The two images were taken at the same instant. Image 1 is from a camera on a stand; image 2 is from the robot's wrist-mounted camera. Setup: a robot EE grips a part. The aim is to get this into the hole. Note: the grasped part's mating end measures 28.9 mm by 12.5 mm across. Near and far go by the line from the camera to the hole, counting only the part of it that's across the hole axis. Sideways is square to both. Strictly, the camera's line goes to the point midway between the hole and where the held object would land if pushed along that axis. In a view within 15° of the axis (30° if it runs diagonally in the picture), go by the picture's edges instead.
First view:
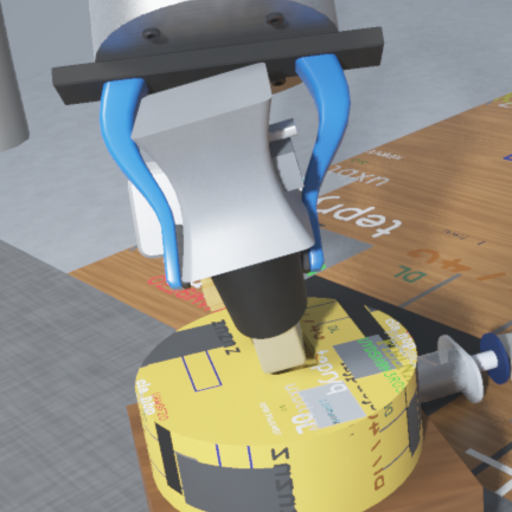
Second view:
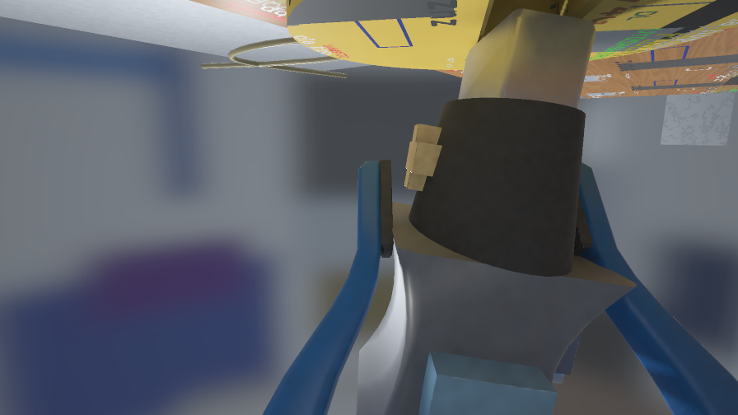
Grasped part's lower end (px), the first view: [282, 345]
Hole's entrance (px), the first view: [282, 344]
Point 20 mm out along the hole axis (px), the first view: [274, 283]
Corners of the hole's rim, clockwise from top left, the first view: [247, 327], [290, 317], [320, 362], [273, 374]
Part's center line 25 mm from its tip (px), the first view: [258, 270]
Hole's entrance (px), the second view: [529, 23]
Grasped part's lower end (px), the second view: [520, 38]
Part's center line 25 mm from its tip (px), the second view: [491, 174]
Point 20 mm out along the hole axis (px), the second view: [520, 141]
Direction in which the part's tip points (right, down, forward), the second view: [0.16, -0.97, -0.15]
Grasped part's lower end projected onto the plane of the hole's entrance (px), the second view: [521, 29]
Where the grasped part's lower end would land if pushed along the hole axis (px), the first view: [283, 350]
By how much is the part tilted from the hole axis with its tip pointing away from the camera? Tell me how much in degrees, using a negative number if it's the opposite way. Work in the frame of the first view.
-1.0
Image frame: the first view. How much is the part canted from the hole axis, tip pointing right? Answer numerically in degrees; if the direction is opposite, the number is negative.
9.0
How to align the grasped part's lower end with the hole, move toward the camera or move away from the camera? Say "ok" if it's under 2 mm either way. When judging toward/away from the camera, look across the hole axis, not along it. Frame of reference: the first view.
Away
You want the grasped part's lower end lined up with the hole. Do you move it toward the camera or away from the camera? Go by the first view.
Away
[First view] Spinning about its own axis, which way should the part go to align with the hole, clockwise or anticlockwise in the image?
It should go anticlockwise.
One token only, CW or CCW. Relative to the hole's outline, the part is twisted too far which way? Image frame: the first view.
CW
